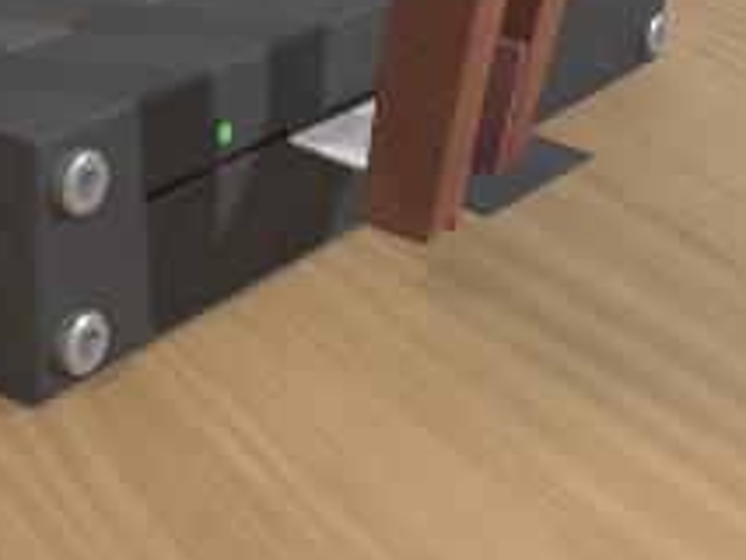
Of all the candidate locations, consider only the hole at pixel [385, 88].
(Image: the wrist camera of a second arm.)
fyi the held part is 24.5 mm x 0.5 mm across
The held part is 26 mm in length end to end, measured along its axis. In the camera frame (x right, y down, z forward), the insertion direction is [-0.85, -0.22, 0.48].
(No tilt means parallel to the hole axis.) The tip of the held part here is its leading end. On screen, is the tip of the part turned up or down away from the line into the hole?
up
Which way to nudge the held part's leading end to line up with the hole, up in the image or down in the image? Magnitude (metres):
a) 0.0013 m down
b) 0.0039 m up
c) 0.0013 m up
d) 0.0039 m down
b
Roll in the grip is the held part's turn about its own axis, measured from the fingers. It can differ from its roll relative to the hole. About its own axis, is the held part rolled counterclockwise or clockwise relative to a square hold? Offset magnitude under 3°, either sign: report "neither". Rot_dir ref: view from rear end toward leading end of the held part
neither
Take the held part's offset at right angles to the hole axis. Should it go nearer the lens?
No
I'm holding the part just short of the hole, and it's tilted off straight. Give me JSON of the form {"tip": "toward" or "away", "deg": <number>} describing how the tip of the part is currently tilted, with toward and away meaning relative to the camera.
{"tip": "toward", "deg": 2}
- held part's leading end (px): (349, 112)
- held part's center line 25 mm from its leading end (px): (537, 183)
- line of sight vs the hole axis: 60°
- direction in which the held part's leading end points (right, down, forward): [-0.84, -0.31, 0.45]
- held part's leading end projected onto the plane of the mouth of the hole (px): (329, 107)
